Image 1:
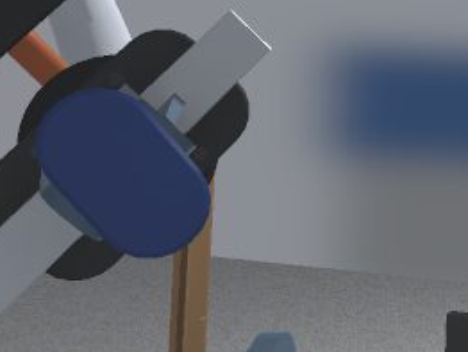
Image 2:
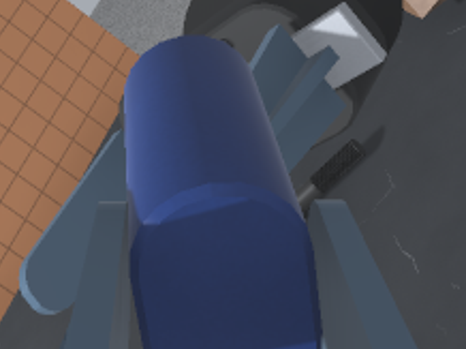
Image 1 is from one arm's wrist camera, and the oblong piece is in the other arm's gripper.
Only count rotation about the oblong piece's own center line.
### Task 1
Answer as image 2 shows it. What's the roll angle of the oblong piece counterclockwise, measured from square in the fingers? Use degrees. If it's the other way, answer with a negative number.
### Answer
7
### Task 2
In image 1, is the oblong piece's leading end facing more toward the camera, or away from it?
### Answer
toward
